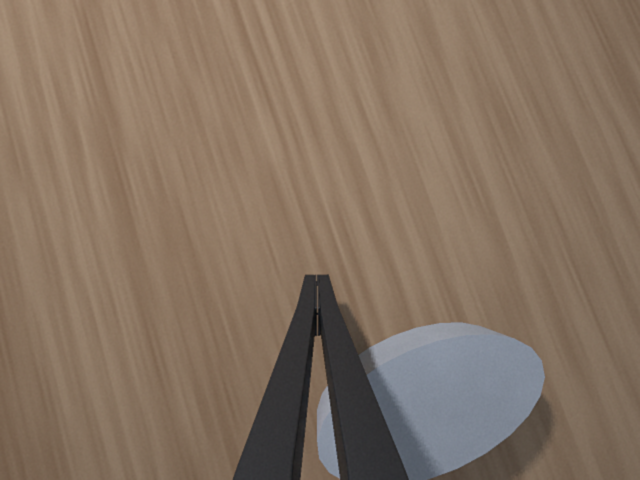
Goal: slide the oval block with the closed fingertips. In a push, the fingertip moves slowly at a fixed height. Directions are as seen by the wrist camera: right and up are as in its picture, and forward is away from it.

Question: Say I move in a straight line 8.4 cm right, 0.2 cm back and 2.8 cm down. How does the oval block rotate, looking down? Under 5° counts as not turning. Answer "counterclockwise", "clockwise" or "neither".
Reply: clockwise
